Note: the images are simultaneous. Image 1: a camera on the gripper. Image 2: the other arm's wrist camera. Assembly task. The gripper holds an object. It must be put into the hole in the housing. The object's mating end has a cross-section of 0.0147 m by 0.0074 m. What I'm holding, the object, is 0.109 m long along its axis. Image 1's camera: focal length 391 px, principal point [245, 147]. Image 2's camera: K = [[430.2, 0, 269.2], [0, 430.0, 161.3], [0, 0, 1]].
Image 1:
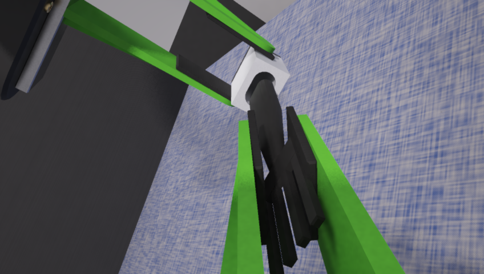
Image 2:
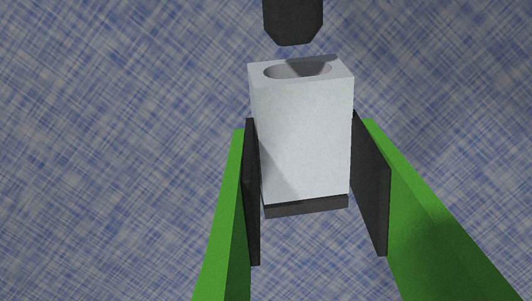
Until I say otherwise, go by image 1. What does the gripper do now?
It's lined up and straight, so slide it straight in.
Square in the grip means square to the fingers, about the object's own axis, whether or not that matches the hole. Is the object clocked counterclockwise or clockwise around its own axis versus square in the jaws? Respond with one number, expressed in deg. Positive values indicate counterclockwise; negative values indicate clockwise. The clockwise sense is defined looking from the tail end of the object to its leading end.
-31
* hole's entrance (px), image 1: [260, 89]
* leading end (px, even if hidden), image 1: [260, 92]
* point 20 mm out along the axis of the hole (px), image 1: [263, 103]
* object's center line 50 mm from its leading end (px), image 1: [270, 136]
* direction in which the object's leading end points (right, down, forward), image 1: [-0.03, -0.42, 0.91]
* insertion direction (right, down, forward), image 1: [-0.03, -0.42, 0.91]
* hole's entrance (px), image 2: [297, 69]
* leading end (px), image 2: [293, 42]
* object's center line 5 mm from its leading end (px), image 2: [293, 22]
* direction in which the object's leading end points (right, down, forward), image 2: [0.06, 0.84, 0.54]
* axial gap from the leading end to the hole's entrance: 7 mm
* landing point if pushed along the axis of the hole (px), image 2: [294, 71]
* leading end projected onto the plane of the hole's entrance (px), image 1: [259, 87]
